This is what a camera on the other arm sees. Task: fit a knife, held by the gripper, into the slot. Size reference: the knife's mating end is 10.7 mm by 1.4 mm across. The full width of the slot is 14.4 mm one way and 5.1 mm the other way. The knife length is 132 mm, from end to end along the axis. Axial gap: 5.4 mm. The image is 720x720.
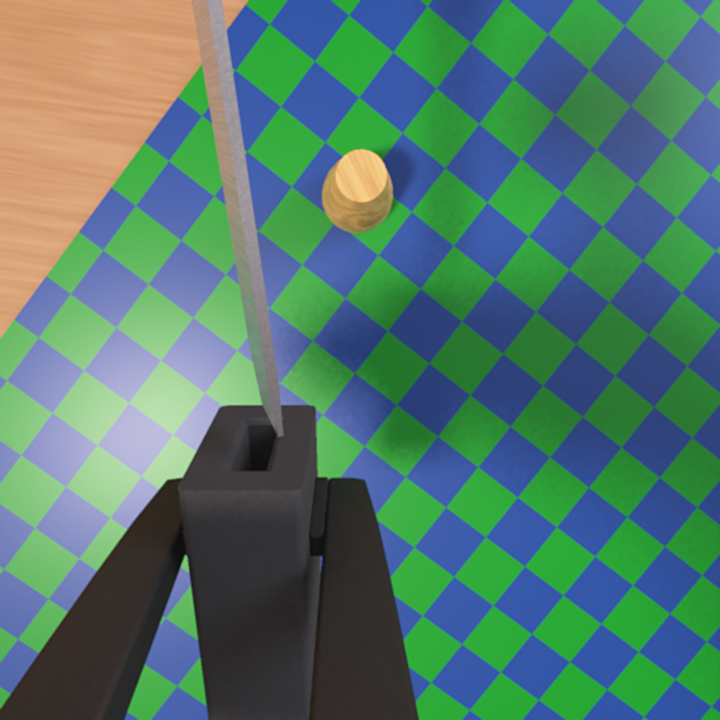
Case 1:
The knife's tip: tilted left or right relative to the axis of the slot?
right
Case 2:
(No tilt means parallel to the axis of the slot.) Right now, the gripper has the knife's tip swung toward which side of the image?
Right
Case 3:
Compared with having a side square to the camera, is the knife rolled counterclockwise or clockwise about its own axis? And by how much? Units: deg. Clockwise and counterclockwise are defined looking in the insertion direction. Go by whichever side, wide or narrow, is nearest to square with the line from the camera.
counterclockwise, 9°
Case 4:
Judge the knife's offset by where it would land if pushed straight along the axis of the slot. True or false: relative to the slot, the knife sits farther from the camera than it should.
False
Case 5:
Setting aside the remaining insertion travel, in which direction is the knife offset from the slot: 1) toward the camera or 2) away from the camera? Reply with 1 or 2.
1
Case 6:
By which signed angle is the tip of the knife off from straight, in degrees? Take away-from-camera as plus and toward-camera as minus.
+4°
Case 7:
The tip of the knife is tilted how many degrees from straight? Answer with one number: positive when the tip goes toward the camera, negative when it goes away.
-4°
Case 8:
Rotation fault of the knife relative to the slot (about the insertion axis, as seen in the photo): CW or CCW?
CCW
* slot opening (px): (255, 441)
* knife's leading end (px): (272, 418)
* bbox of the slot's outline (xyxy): [228, 419, 279, 467]
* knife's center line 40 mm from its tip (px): (222, 108)
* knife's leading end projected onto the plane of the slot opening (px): (274, 452)
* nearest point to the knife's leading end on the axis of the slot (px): (253, 409)
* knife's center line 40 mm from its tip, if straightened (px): (253, 107)
